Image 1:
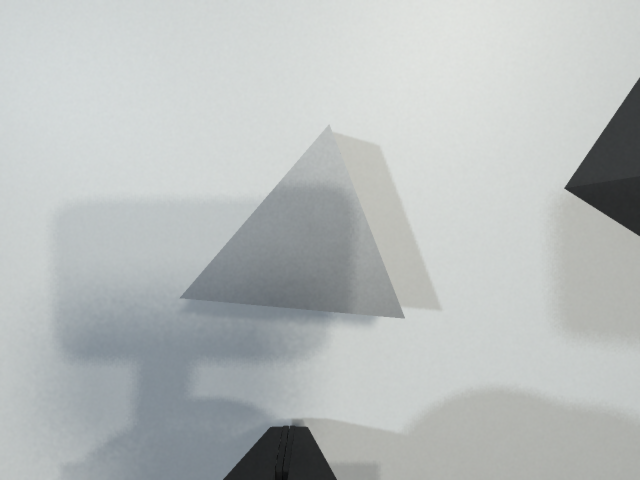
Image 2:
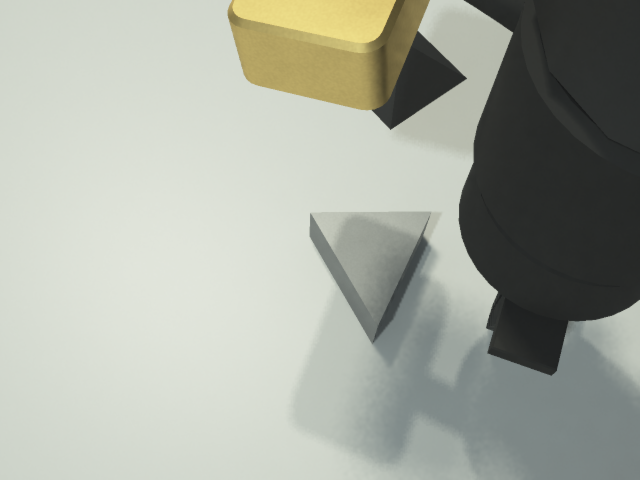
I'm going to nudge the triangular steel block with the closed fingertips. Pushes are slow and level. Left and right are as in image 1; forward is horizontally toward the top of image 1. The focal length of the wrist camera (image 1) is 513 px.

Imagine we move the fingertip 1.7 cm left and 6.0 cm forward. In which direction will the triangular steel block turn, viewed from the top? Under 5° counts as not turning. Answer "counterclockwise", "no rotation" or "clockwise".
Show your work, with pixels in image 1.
The push goes from (289, 432) to (225, 223).
In image 1, it goes mostly up.
The center of mass is at (306, 242).
The push's line passes left of the center of mass.
Pushing up, left of the center of mass, turns it clockwise.
Answer: clockwise
